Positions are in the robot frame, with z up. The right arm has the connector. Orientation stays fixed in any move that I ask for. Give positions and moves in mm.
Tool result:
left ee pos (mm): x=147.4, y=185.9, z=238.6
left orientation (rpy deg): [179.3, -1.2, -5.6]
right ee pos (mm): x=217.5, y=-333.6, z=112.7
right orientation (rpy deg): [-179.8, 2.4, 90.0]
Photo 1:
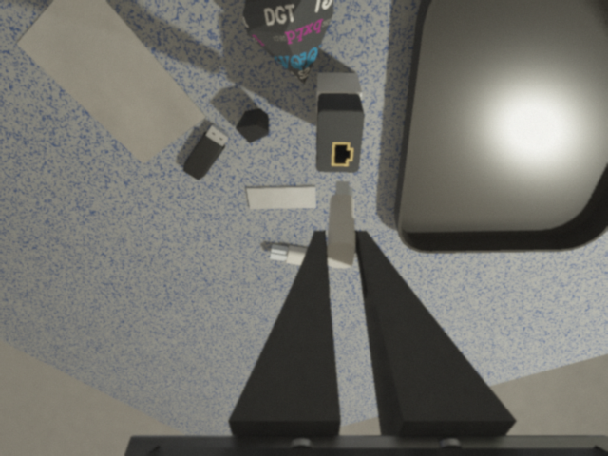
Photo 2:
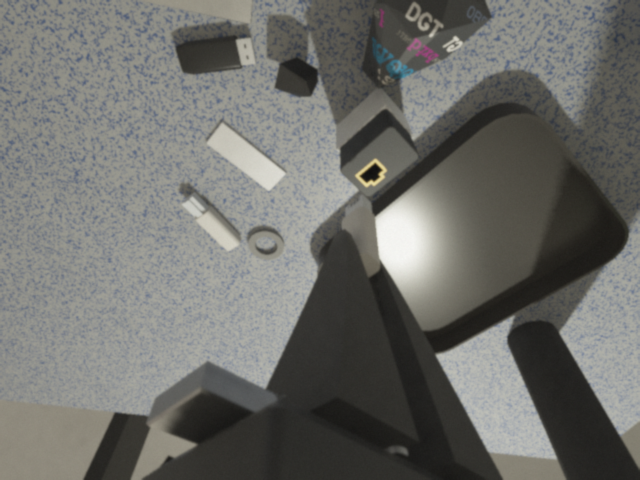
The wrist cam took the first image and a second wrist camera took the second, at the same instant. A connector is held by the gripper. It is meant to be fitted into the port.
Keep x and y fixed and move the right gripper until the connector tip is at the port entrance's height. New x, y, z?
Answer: x=217.5, y=-333.6, z=93.4
